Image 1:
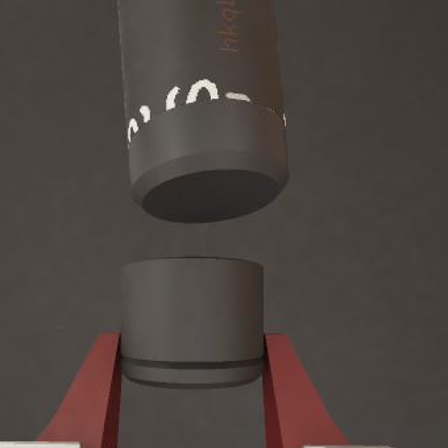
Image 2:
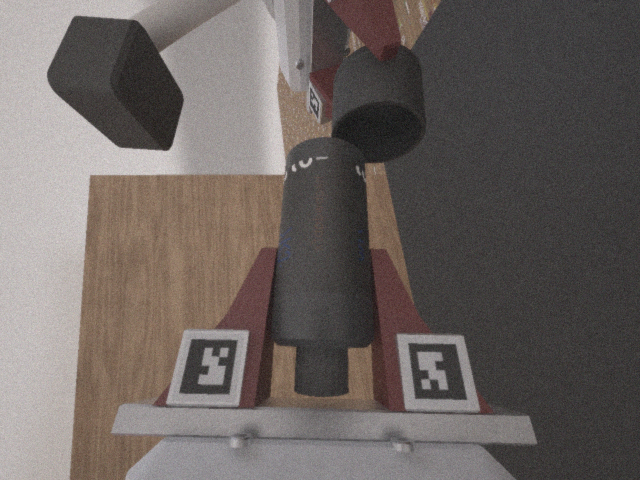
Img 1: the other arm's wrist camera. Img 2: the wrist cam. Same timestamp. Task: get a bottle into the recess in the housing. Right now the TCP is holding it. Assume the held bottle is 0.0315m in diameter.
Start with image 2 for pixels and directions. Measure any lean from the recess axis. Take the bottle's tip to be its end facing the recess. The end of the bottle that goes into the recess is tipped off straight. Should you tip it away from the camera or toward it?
toward
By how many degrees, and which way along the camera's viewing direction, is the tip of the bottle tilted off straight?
4° away from the camera
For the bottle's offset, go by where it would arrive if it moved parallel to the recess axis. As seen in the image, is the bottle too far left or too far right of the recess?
Too far left
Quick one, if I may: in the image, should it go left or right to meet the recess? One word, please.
right
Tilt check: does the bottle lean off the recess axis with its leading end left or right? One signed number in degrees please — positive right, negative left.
-2
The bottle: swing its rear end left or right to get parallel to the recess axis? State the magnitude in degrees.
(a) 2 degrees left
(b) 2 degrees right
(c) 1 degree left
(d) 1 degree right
a
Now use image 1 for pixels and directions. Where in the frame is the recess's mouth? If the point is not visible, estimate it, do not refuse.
(192, 269)
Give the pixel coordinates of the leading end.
(209, 201)
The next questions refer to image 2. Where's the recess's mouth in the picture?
(376, 137)
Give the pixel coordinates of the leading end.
(325, 162)
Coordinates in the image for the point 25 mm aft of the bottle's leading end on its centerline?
(324, 218)
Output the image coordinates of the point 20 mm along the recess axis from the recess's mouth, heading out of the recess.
(377, 181)
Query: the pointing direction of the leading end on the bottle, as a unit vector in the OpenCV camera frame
[0.02, -0.93, 0.35]
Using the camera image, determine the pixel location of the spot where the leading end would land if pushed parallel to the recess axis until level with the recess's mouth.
(326, 139)
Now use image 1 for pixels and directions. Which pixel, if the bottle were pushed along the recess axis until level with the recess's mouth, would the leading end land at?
(209, 254)
